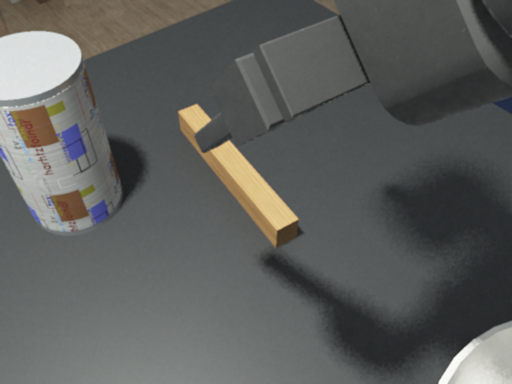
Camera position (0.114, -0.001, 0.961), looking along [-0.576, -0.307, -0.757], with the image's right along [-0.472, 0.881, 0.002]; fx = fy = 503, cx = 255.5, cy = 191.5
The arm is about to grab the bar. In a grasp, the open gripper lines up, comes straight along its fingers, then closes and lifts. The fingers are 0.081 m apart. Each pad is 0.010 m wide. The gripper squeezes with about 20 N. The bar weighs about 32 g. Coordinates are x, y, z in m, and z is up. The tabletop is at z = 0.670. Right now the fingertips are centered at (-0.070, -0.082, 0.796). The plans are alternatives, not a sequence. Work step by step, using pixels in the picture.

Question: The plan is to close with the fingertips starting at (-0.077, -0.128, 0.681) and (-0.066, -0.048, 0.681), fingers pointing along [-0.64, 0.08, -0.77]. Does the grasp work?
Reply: Open fingertips: (224, 206) and (321, 262)
Their height above the table: 0.011 m
Way in: clear.
The fingers overlap it by 0.008 m from their tips.
They only catch its edge, so the first finger pushes it aside.
Answer: No

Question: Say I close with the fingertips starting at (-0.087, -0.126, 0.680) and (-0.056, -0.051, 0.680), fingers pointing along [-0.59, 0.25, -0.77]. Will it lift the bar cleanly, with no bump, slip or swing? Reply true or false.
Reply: Open fingertips: (234, 198) and (310, 272)
Their height above the table: 0.010 m
Way in: clear.
The fingers overlap it by 0.007 m from their tips.
They only catch its edge, so the first finger pushes it aside.
Answer: false

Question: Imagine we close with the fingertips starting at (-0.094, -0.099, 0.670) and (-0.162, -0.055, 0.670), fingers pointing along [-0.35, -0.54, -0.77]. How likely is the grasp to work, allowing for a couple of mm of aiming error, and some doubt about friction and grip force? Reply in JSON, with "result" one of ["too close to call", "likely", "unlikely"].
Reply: Open fingertips: (271, 213) and (359, 174)
Their height above the table: 0.000 m
Way in: a finger hits the bar at (286, 218).
Answer: {"result": "unlikely"}

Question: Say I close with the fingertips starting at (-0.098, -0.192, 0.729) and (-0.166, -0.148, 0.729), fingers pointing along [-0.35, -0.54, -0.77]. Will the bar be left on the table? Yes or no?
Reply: Open fingertips: (159, 109) and (258, 76)
Their height above the table: 0.059 m
Way in: clear.
Between the pads: nothing. They close 0.046 m short of it.
Answer: Yes

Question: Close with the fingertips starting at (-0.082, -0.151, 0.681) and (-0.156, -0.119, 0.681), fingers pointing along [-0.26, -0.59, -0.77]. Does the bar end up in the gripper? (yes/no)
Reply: Open fingertips: (200, 189) and (284, 142)
Their height above the table: 0.011 m
Way in: clear.
The fingers overlap it by 0.017 m from their tips.
Width at the pads: 0.017 m
Once gripped, the pads press on it head-on.
Weight: about 32 g
Center of mass: (232, 169)
The pads can hold that.
Answer: yes

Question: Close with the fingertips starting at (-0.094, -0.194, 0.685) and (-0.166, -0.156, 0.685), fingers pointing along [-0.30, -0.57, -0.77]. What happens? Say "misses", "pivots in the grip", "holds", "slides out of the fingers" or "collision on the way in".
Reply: Open fingertips: (162, 155) and (249, 117)
Their height above the table: 0.015 m
Way in: clear.
The fingers overlap it by 0.012 m from their tips.
Width at the pads: 0.017 m
Once gripped, the pads press on it head-on.
Weight: about 32 g
Center of mass: (232, 169)
The pads can hold that.
Answer: holds

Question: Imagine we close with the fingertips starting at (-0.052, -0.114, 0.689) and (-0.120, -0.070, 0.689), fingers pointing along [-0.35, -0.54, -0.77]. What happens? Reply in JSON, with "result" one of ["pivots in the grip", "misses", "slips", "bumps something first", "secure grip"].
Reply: Open fingertips: (222, 231) and (323, 187)
Their height above the table: 0.019 m
Way in: clear.
The fingers overlap it by 0.006 m from their tips.
Width at the pads: 0.017 m
Once gripped, the pads press on it about 5° from head-on.
Weight: about 32 g
Center of mass: (232, 169)
The pads can hold that.
Answer: {"result": "secure grip"}
